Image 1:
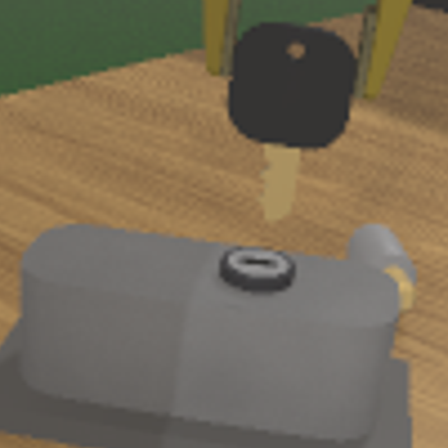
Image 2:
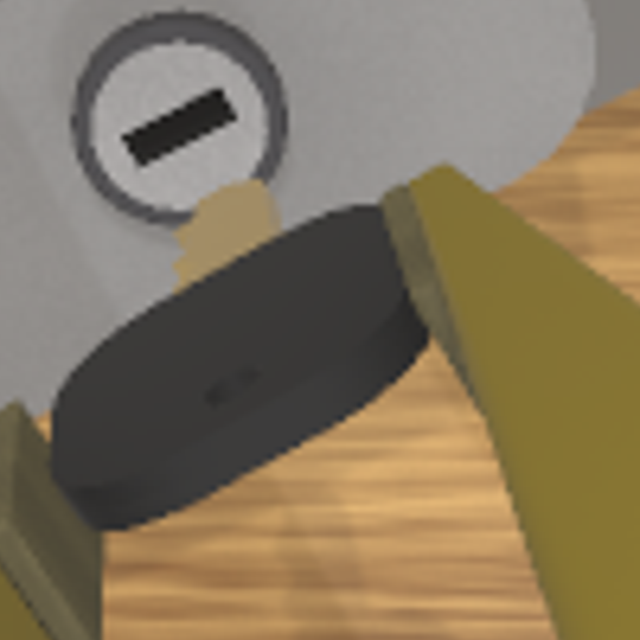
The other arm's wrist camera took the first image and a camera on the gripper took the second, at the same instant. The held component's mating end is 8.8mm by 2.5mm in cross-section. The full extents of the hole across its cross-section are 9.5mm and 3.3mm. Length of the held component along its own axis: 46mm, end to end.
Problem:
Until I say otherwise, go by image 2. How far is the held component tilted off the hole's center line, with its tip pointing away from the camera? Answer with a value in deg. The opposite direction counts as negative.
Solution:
1
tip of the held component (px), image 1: [270, 219]
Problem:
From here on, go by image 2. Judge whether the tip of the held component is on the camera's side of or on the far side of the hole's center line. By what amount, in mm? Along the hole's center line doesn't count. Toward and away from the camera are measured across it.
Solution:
far side, 2.3 mm
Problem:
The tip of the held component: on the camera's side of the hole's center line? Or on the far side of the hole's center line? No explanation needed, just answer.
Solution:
far side
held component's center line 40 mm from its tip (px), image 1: [296, 52]
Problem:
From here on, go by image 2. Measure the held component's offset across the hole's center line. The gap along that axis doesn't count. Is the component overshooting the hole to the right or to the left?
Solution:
right
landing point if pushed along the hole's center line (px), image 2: [219, 154]
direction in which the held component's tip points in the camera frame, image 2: [-0.06, -0.31, 0.95]
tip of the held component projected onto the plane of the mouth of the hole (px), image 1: [264, 269]
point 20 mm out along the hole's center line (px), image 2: [175, 207]
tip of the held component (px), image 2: [219, 206]
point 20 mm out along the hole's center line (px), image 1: [267, 184]
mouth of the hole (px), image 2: [179, 127]
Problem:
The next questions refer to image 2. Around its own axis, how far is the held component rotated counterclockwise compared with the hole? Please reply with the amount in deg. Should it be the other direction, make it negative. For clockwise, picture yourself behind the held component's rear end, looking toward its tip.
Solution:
2
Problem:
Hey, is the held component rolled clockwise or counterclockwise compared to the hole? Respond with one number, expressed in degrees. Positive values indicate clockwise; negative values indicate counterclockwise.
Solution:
-2
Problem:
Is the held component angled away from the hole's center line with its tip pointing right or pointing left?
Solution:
left
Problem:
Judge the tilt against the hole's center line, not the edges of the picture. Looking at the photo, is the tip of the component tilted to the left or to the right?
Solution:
To the left.
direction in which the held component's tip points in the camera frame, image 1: [-0.10, 0.91, 0.41]
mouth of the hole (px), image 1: [258, 262]
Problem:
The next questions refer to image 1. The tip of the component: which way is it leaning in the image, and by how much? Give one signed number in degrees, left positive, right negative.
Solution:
3°
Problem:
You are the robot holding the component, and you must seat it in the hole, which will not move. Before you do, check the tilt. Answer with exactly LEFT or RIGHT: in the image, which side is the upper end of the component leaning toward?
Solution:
RIGHT
